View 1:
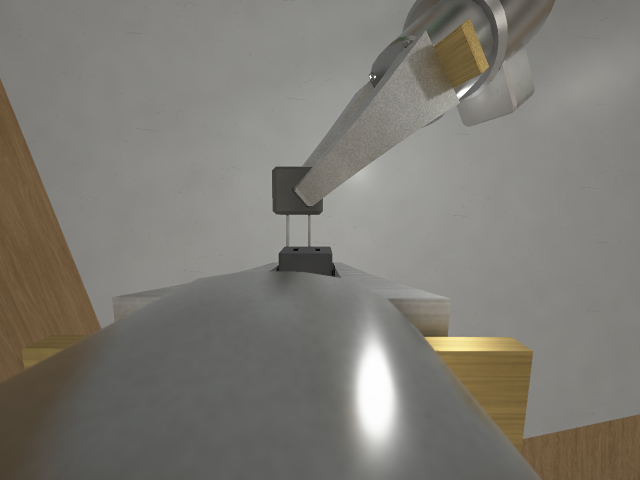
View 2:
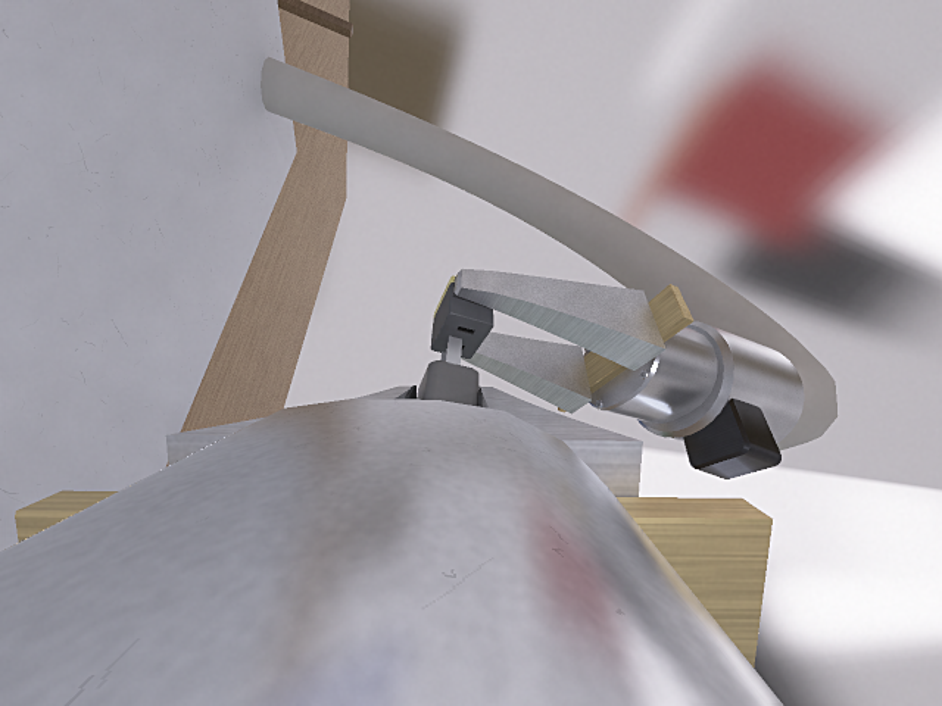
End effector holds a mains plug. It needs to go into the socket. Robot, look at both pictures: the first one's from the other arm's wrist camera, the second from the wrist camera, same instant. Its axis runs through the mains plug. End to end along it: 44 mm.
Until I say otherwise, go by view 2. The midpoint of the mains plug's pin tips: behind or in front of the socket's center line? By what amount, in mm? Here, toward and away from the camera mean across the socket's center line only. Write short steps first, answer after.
View 2: tip at (451, 345), socket at (460, 338)
View 1: tip at (298, 245), socket at (306, 249)
Let g be the gap along the axis, d the offset away from view 2's camera, and s the offset to the right in view 2
s ≈ -4.2 mm
In view 2 it looks 3.6 mm out along the axis: 0.78 g + 0.62 d + 0.01 s = 3.6
In view 1 it looks -4.7 mm across the axis (right is positive): -0.97 d + 0.26 s = -4.7
Solving: g = 1.7 mm, d = 3.7 mm
Answer: 3.7 mm behind
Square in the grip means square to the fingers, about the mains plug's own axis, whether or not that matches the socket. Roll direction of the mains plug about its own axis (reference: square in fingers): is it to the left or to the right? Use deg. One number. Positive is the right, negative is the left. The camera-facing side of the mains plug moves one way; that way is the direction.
18
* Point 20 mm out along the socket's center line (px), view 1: (306, 215)
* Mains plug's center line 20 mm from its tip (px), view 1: (298, 212)
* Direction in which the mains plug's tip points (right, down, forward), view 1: [0.00, 1.00, 0.10]
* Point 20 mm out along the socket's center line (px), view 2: (459, 374)
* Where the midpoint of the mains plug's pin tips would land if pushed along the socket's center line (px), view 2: (451, 343)
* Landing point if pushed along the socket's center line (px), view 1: (298, 248)
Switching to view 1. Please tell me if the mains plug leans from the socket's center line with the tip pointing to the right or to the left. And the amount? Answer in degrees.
0°
